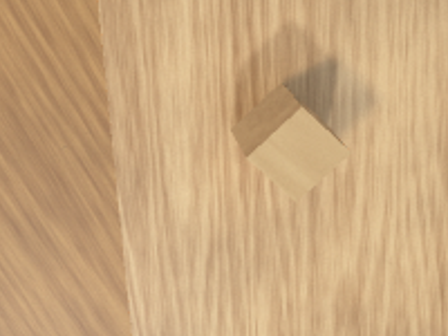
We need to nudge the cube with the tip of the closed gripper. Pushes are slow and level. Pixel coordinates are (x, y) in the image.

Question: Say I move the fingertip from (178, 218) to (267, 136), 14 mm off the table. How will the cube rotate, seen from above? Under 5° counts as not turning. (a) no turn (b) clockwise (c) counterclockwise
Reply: b
